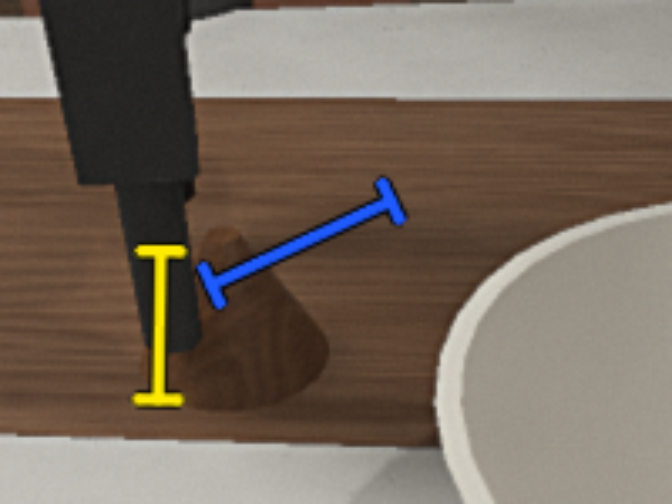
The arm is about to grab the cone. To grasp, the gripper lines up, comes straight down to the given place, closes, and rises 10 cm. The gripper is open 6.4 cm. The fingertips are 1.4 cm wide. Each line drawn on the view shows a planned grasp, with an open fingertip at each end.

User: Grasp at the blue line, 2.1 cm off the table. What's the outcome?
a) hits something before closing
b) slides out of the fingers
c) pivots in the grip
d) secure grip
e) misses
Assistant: a
